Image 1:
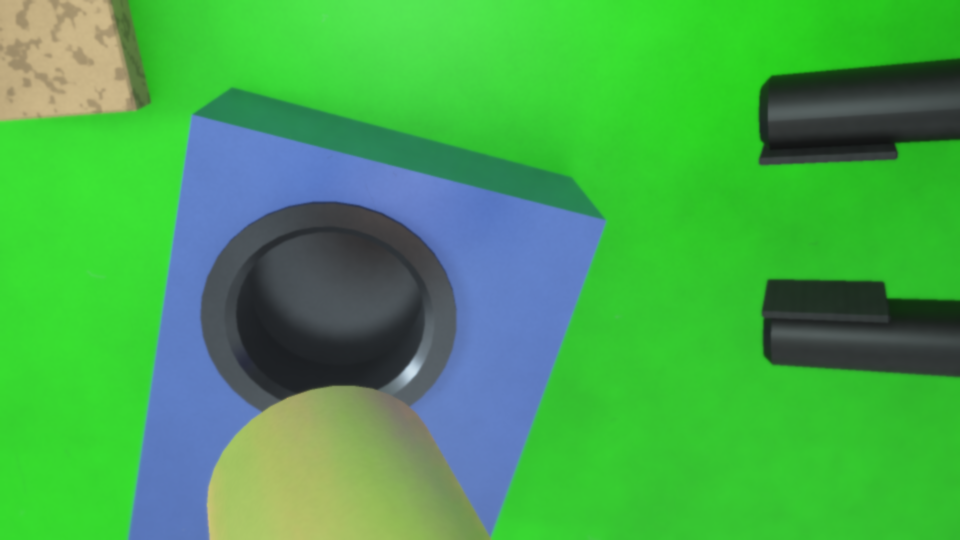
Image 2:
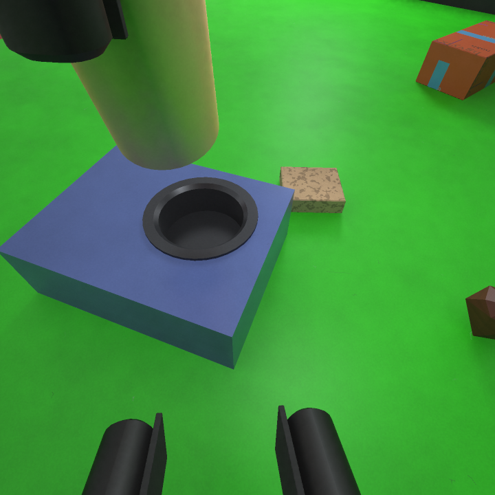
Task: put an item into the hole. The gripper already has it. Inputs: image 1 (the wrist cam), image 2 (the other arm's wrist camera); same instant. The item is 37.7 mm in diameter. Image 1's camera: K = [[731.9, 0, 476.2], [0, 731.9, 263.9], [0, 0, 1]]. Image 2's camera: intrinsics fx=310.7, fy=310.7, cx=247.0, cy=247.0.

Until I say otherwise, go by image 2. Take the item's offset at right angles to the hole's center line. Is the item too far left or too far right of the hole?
left
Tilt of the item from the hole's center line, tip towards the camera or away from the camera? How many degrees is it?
Away, 16 degrees
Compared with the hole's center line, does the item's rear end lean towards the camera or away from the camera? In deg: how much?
Towards, 16 degrees
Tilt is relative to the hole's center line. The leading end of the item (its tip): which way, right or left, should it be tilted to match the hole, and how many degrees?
Left, 4°
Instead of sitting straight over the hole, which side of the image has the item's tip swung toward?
Right
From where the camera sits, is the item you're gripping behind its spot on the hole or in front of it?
In front
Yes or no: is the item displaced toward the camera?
Yes
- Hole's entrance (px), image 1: (330, 324)
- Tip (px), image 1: (328, 486)
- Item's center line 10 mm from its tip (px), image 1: (340, 526)
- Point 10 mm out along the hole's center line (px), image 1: (326, 345)
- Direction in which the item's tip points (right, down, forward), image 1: [-0.37, -0.34, 0.86]
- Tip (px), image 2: (167, 127)
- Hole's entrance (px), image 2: (201, 213)
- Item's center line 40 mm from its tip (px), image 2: (128, 6)
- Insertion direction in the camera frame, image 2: [-0.02, 0.63, 0.77]
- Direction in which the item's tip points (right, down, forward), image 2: [0.00, 0.39, 0.92]
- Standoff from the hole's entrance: 46 mm
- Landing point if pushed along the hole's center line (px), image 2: (185, 217)
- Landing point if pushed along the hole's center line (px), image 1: (348, 352)
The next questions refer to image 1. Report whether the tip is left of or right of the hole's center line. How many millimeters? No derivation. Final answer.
Right, 5 mm
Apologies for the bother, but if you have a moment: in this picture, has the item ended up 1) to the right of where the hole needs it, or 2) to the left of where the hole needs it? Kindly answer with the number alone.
1
